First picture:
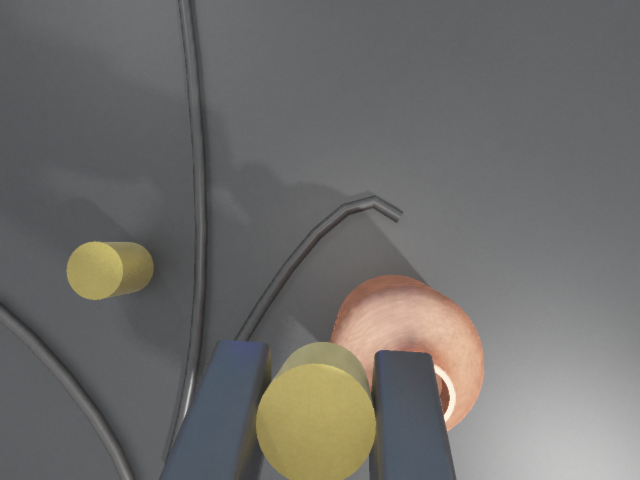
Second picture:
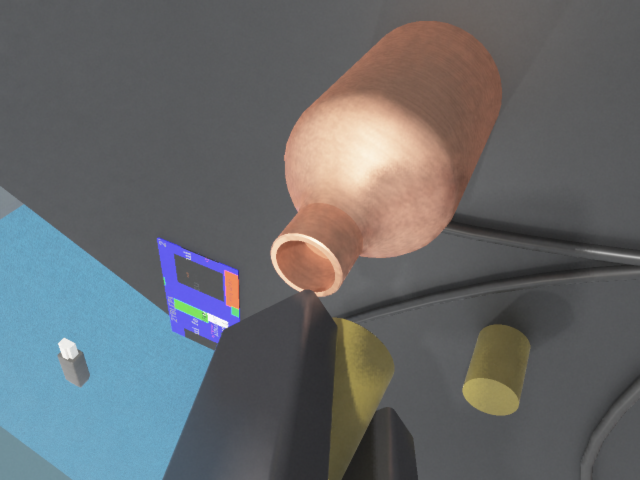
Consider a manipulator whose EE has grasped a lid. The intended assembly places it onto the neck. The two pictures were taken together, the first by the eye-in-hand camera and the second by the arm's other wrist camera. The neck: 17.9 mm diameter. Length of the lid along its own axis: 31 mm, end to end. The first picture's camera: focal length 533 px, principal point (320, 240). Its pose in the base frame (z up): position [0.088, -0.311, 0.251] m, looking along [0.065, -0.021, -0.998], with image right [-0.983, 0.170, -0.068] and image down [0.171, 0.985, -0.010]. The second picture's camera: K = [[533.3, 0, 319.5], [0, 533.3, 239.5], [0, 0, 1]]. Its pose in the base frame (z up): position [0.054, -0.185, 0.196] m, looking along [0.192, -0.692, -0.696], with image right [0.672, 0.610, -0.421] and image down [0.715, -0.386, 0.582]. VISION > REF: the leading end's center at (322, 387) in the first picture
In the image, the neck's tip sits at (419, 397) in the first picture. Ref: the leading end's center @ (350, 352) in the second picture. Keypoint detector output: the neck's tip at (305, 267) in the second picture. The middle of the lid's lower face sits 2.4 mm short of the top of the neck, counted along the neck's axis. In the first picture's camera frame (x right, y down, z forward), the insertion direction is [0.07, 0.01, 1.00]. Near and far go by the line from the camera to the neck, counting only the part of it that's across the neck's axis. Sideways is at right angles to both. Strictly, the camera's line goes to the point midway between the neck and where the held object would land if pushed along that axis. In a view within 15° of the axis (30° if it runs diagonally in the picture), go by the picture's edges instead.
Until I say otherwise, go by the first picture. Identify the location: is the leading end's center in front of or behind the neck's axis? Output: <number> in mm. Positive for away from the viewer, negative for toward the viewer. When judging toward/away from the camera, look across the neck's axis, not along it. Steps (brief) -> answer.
The first picture: leading end at (322, 387), neck at (419, 397)
The second picture: leading end at (350, 352), neck at (305, 267)
Let g be the gap along the axis, d the offset away from the first picture's camera, and s the offset to the right in the first picture
s ≈ -23.5 mm
In the first picture it looks -10.3 mm out along the axis: 0.29 g + 0.92 d + 0.28 s = -10.3
In the second picture it looks 10.1 mm out along the axis: 0.76 g - 0.61 d - 0.22 s = 10.1
Solving: g = 2.6 mm, d = -4.9 mm
So: -4.9

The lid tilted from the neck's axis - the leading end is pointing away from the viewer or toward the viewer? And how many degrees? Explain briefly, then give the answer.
If it were straight, the lid would be seen about 15° from end-on
It's seen about 12° from end-on
Its tail end leans 15 - 12 = 3° toward the viewer, so its leading end points away from the viewer
So: 3° away

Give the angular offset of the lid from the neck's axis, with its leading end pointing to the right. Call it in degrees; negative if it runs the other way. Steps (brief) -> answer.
Leading end at (322, 387)
30 mm back along its center line: (316, 422)
If it were straight, that would be at (313, 430)
The difference has a component of 3.7 px to the right
At about 5.24 px/mm, that's 3.7 / 5.24 = 0.7 mm
Its tail end leans asin(0.7 / 30) = 1° that way, so its leading end points to the left
So: -1
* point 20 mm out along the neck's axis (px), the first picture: (431, 424)
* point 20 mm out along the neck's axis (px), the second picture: (260, 329)
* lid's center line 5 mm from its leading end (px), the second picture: (341, 367)
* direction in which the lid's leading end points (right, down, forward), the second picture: [0.47, -0.58, 0.67]
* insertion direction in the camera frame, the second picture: [0.42, -0.58, 0.70]
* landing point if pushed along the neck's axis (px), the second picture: (354, 344)
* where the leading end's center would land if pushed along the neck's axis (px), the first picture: (323, 385)

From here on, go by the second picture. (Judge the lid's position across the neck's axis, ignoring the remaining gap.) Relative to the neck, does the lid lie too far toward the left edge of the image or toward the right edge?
It lies too far toward the right edge.

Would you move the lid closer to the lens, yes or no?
Yes

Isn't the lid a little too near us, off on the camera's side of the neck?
No
